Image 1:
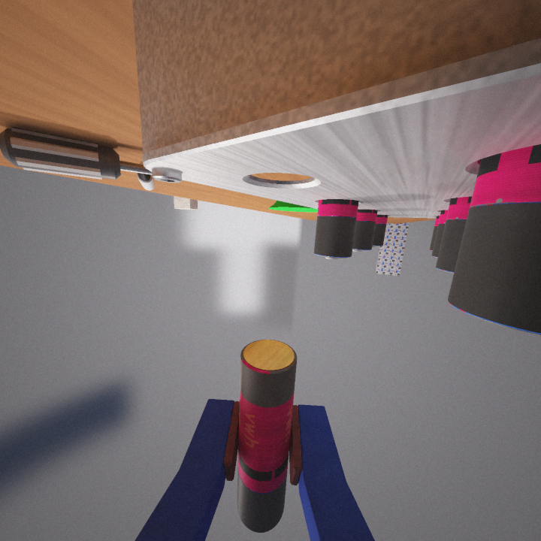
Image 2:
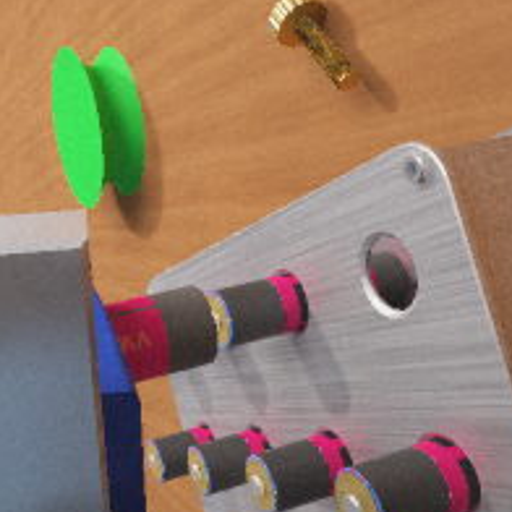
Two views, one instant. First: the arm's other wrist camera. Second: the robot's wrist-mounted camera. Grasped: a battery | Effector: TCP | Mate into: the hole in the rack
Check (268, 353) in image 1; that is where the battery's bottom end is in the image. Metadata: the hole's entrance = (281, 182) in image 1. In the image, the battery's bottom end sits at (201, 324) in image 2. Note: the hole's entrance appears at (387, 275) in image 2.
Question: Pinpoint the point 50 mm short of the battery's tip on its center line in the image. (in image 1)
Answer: (260, 500)
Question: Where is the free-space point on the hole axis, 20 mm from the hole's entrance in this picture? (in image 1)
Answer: (276, 269)
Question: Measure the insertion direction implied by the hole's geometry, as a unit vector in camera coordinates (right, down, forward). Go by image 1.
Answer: [0.05, -0.98, -0.21]
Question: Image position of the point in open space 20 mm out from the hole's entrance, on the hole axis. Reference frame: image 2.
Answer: (298, 296)
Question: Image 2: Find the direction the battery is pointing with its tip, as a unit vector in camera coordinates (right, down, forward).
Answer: [0.94, -0.21, 0.27]
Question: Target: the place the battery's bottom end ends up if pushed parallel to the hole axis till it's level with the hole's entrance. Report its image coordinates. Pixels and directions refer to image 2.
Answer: (394, 276)
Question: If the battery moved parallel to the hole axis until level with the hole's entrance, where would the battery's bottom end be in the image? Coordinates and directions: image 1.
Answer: (278, 180)
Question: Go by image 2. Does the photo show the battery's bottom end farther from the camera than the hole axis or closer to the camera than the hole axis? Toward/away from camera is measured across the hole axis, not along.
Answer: closer
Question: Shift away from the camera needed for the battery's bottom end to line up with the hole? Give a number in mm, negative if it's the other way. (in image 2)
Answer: +2.1
